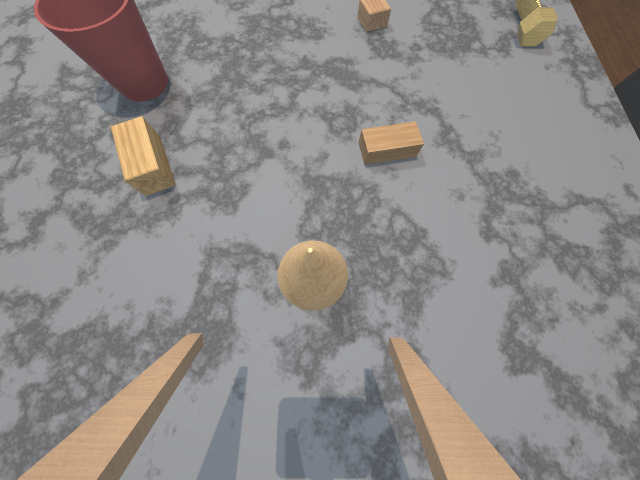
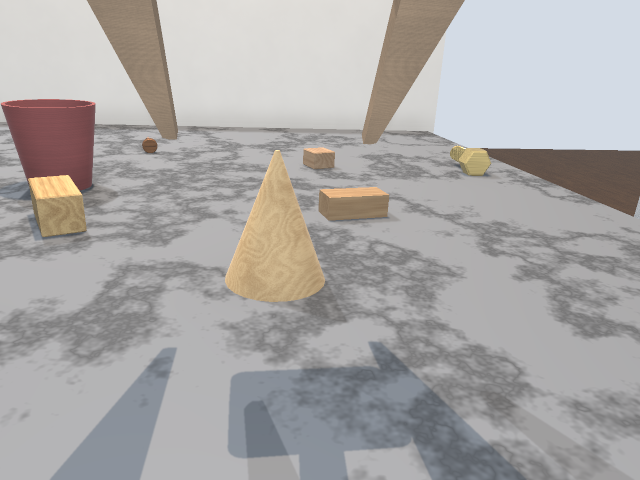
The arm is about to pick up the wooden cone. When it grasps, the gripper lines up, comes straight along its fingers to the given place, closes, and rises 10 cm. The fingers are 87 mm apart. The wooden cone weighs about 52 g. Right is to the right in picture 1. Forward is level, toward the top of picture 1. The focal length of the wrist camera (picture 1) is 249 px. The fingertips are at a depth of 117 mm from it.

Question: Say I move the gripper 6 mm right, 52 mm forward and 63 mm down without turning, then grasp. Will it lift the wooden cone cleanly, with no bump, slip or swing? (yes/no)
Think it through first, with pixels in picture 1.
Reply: Open fingertips: (256, 259) and (368, 262)
Their height above the table: 33 mm
Way in: clear.
The fingers overlap it by 30 mm from their tips.
Width at the pads: 39 mm
Once gripped, the pads press on it about 20° from head-on.
Weight: about 52 g
Center of mass: (312, 269)
The pads can hold that.
Answer: yes

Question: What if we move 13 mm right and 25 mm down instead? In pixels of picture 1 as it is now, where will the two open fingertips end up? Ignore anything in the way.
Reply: (245, 335) and (400, 339)

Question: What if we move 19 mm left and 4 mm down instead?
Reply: (167, 338) and (347, 341)
